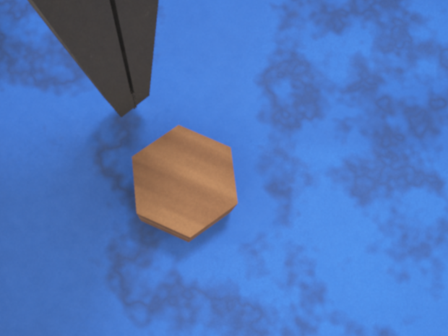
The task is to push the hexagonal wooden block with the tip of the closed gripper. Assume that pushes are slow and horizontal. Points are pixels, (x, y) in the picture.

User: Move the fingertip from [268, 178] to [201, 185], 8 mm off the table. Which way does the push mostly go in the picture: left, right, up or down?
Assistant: left

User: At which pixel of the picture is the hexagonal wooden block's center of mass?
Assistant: [183, 185]

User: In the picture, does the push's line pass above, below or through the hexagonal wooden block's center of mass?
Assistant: Through it

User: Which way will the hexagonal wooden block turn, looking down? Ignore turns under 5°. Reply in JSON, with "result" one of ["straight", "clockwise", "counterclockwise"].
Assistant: {"result": "straight"}
